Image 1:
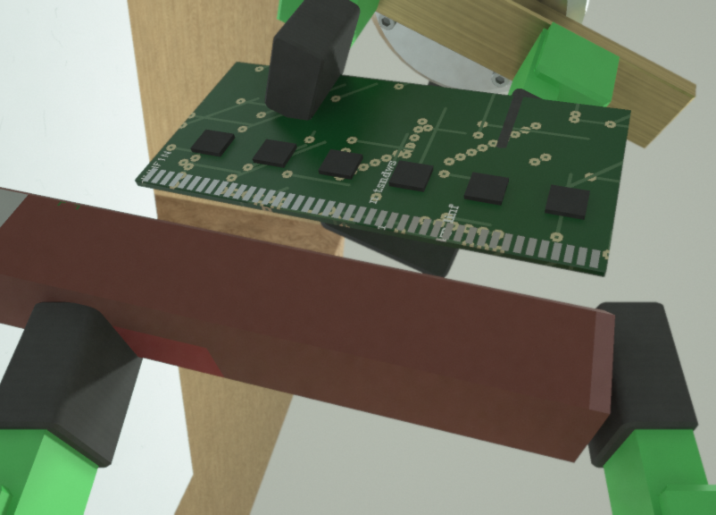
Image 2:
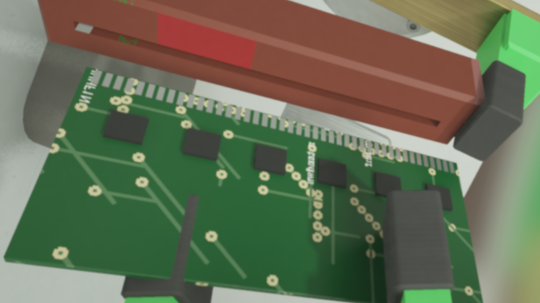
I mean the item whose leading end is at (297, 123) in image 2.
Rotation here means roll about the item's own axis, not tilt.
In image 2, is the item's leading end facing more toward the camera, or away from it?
away
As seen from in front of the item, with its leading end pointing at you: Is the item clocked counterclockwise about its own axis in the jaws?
yes
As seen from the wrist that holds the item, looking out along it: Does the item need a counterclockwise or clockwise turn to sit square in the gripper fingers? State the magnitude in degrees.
counterclockwise, 24°
